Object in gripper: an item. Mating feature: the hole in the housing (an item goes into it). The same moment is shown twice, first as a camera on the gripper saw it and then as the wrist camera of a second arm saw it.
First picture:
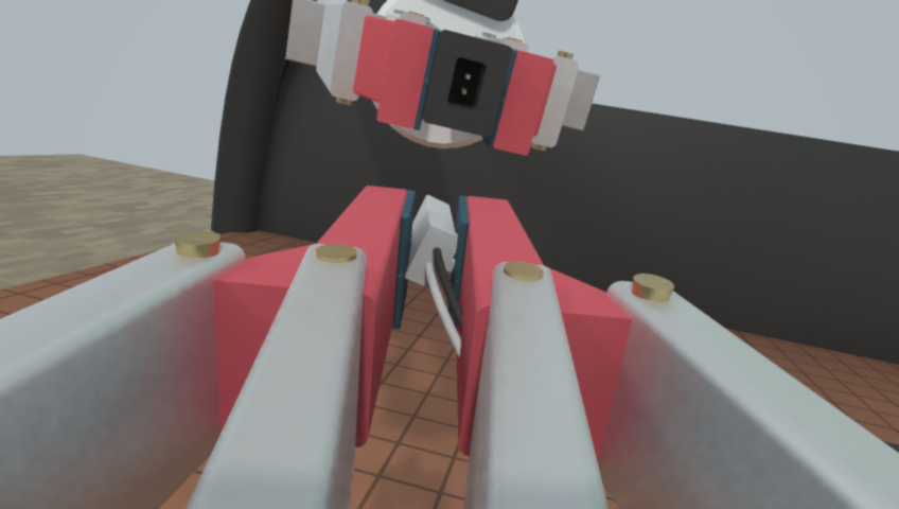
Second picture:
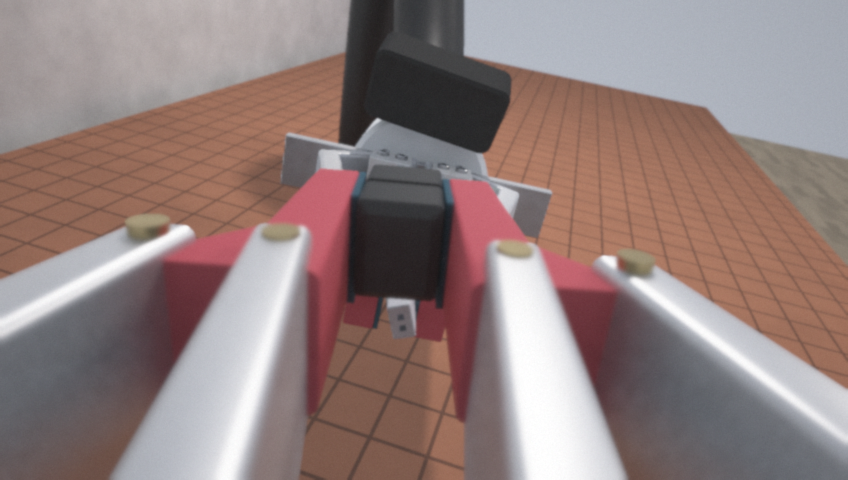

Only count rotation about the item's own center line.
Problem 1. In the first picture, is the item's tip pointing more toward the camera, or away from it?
Away

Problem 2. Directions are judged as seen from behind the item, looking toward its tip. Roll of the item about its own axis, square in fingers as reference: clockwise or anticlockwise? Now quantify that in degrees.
21° clockwise

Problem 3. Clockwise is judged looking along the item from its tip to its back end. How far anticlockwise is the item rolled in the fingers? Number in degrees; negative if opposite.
21
